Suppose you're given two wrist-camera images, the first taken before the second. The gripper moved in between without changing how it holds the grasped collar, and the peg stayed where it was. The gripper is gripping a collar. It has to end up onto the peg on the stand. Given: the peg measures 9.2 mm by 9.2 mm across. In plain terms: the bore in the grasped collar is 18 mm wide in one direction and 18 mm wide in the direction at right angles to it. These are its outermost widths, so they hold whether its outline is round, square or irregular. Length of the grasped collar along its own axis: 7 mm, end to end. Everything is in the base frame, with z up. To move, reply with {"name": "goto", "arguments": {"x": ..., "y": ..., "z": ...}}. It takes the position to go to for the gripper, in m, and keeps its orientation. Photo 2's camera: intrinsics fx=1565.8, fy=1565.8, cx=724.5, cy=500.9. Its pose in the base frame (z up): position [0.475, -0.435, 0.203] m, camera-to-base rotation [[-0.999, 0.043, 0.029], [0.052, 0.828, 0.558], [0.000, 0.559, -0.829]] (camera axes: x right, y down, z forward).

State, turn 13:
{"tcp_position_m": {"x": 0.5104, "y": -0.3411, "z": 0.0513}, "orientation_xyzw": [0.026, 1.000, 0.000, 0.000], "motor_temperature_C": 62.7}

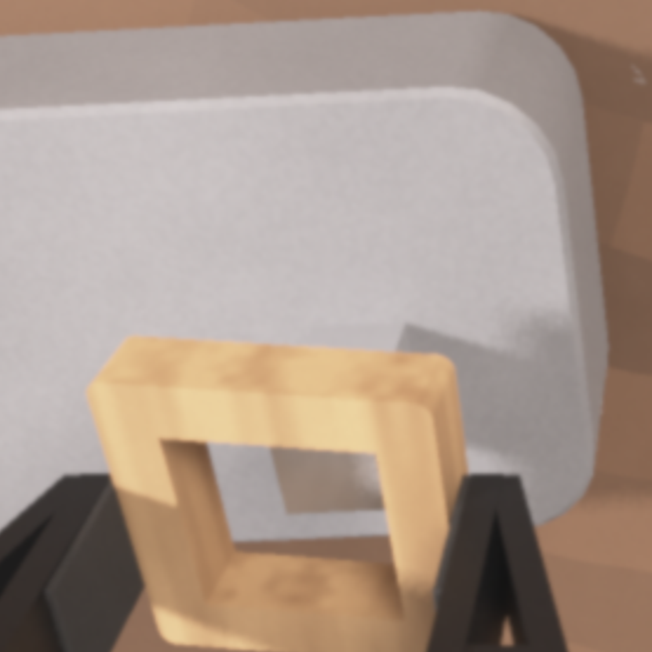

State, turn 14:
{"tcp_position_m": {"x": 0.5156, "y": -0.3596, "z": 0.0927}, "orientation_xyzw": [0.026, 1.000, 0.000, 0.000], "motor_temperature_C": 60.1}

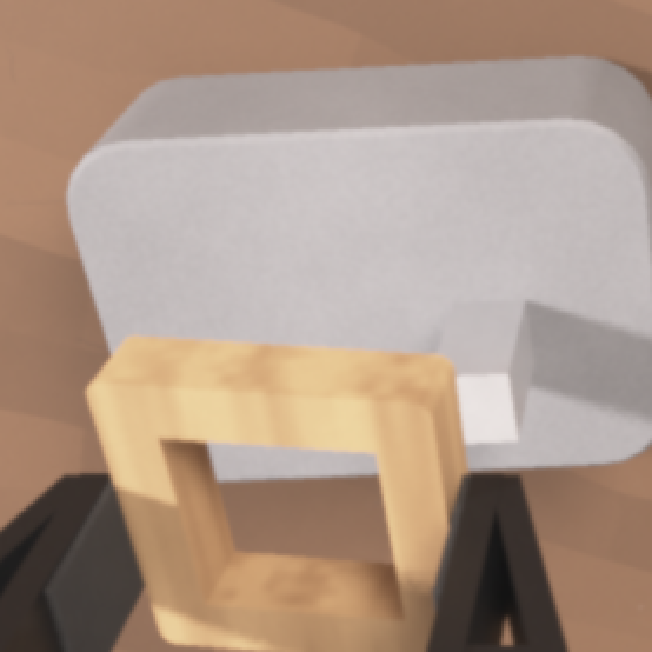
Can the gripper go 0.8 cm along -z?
{"name": "goto", "arguments": {"x": 0.5156, "y": -0.3596, "z": 0.0847}}

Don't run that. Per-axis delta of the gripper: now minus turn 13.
{"x": 0.0052, "y": -0.0185, "z": 0.0414}
